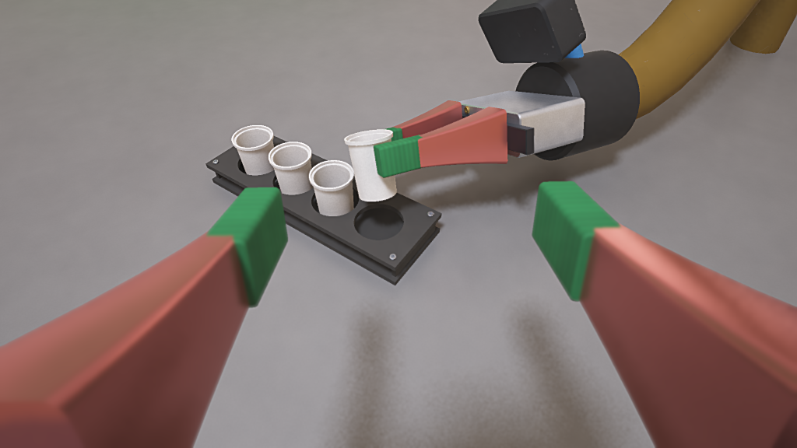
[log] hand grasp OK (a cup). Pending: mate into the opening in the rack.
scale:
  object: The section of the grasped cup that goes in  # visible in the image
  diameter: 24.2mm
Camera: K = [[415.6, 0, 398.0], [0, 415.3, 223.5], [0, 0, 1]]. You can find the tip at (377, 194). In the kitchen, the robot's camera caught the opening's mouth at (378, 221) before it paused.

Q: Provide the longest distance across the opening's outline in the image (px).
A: 50 px

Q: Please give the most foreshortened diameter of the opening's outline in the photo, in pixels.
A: 36 px

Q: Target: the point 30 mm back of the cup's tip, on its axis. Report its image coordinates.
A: (370, 148)

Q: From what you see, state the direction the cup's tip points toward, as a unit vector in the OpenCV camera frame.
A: [0.13, 0.90, 0.42]

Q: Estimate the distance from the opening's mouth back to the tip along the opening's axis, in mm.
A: 19.0 mm

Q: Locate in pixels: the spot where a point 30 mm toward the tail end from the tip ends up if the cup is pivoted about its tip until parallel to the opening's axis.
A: (376, 156)

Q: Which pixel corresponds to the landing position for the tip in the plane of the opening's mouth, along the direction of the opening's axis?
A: (378, 214)

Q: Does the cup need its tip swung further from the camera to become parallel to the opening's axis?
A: Yes

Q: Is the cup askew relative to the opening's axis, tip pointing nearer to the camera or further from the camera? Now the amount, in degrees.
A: Nearer, 22 deg

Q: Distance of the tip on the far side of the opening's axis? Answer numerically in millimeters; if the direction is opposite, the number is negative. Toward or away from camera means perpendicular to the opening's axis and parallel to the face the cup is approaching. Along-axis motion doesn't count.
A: 6.0

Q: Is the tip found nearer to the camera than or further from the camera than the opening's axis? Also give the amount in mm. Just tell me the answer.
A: Further, 6.0 mm

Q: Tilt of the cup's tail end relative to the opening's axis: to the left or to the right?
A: Left

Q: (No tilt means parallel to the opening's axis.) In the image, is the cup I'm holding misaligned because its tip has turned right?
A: Yes
